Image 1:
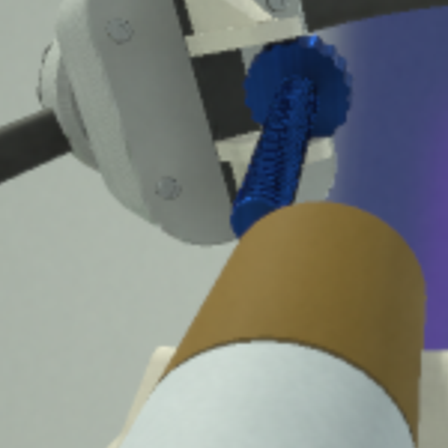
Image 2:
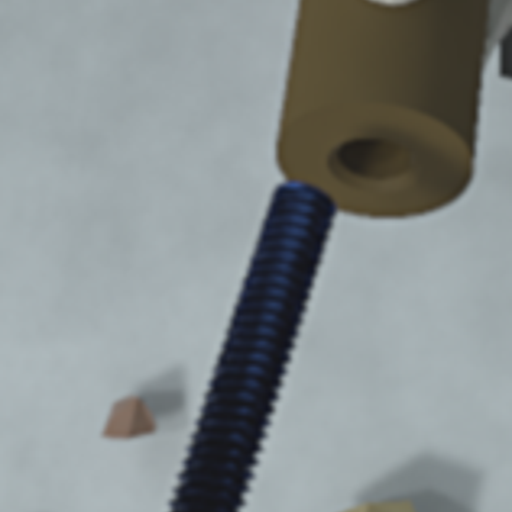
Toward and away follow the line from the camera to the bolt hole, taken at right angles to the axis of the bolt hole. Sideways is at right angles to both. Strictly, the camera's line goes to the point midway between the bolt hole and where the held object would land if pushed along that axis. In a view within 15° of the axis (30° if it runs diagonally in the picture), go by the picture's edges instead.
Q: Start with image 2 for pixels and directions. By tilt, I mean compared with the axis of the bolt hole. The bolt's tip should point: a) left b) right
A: a

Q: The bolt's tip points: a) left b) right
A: b

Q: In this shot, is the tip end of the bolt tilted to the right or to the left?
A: It's tilted to the right.

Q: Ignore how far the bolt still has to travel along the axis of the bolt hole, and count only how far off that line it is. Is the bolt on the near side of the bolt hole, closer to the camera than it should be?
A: Yes

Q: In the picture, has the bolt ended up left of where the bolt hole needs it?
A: Yes
